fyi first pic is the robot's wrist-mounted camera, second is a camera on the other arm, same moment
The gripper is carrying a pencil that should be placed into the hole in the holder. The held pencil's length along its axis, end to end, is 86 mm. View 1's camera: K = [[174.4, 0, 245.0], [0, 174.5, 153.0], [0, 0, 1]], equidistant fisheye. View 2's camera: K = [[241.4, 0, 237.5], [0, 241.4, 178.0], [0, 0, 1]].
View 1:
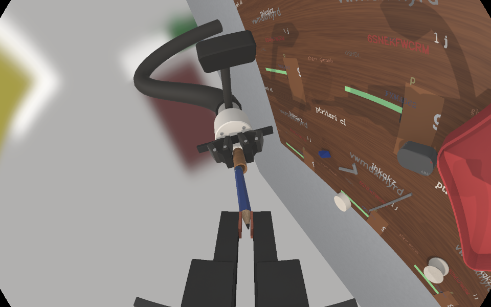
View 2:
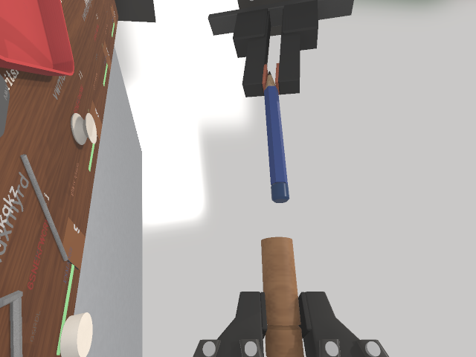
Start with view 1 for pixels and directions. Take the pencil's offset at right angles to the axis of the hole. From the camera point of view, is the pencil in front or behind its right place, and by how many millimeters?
In front, 10.2 mm
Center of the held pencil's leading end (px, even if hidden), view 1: (238, 169)
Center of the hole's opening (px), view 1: (240, 169)
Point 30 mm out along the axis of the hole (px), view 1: (243, 183)
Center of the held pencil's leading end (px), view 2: (280, 201)
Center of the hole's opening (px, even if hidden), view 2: (276, 240)
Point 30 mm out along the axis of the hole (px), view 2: (272, 185)
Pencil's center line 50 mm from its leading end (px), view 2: (273, 118)
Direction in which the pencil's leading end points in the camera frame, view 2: [0.01, 0.91, -0.41]
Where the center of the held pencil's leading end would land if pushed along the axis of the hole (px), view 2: (283, 235)
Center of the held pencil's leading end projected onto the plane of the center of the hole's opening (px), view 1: (237, 161)
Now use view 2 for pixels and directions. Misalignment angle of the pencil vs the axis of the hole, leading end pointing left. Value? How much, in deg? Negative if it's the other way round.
0
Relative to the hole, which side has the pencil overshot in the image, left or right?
Right
